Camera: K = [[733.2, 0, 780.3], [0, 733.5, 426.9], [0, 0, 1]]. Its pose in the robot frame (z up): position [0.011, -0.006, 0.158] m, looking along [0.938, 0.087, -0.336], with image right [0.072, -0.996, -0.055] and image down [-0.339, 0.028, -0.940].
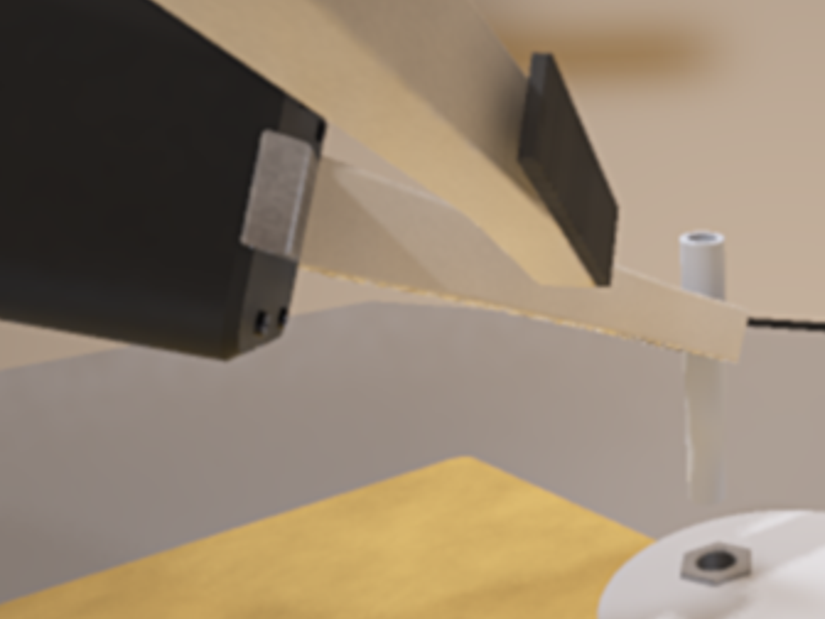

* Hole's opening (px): [716, 560]
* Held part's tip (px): [707, 495]
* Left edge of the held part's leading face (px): [688, 496]
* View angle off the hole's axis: 60.6 deg
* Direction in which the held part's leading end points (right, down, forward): [-0.03, 0.87, 0.48]
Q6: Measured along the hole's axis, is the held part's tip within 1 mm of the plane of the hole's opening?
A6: No
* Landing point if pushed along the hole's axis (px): [713, 560]
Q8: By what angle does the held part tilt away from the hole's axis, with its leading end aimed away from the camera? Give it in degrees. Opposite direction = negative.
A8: 9.9
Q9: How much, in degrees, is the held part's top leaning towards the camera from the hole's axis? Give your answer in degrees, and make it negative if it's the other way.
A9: 9.9
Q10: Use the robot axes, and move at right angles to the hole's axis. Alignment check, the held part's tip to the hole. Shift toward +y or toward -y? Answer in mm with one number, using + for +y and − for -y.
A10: -0.7
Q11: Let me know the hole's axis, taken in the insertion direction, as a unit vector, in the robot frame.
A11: [0.00, 0.00, -1.00]
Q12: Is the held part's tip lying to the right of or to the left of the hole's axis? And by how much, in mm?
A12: Left, 0.8 mm
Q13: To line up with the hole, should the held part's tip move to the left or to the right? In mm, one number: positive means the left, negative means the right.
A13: -0.8
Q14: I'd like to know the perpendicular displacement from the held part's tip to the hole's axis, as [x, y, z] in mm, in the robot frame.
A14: [0.5, -0.7, 0.0]
